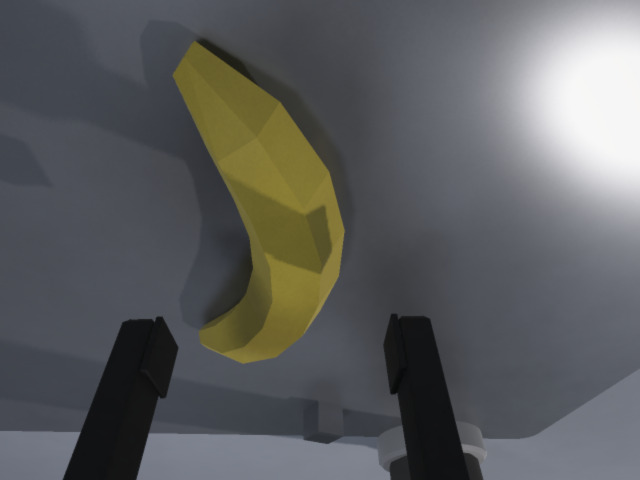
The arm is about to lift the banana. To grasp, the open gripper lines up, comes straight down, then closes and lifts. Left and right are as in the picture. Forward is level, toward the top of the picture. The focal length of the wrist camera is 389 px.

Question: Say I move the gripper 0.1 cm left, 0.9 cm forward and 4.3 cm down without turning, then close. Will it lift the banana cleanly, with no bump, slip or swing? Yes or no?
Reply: Yes

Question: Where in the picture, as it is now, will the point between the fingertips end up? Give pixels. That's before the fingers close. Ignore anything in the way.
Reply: (281, 208)

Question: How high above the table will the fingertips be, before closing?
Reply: 0.5 cm
